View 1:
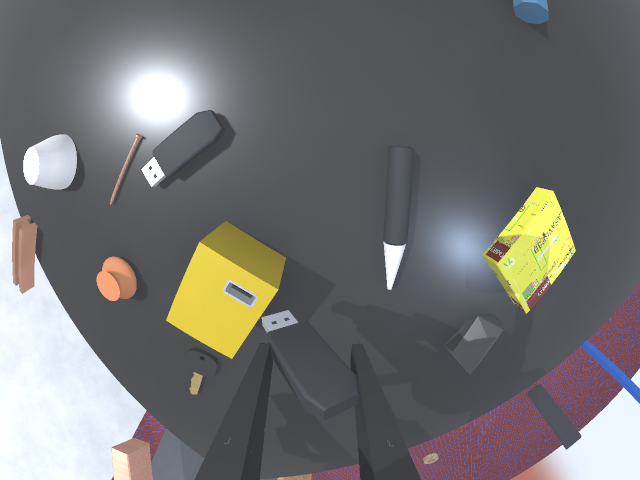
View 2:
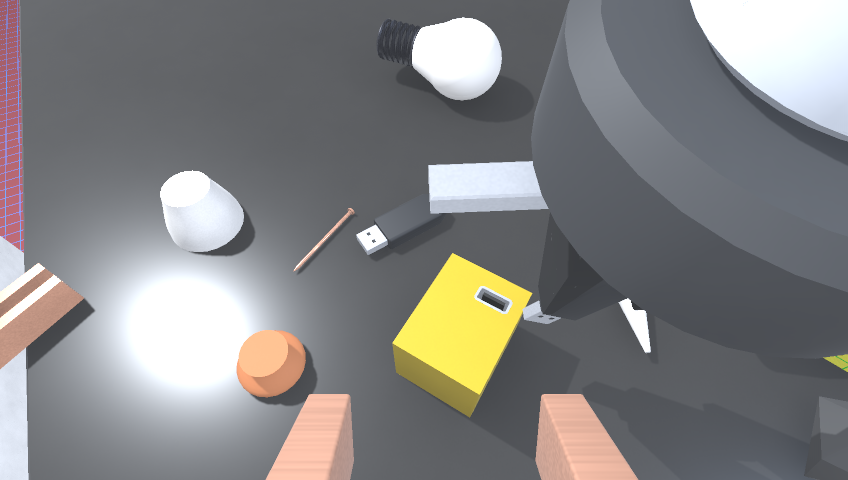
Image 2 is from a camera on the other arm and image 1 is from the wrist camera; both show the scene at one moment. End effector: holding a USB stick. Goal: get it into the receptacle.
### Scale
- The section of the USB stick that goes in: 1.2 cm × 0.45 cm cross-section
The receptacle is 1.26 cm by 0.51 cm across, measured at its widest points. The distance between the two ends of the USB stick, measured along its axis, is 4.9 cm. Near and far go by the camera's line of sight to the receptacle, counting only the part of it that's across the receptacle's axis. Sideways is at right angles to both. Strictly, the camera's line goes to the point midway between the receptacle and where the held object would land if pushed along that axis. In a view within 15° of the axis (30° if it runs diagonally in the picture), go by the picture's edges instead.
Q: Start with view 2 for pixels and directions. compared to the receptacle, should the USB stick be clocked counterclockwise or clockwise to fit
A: clockwise
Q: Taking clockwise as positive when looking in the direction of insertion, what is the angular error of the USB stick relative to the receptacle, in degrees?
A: -33°
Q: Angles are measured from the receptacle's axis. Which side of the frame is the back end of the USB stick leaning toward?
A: Right
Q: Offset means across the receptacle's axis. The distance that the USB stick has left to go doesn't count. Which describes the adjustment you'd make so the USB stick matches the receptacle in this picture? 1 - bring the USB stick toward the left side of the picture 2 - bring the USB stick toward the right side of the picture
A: 1
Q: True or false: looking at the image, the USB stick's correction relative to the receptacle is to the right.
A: False
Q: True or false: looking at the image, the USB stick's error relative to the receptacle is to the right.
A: True
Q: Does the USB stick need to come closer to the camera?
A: No.
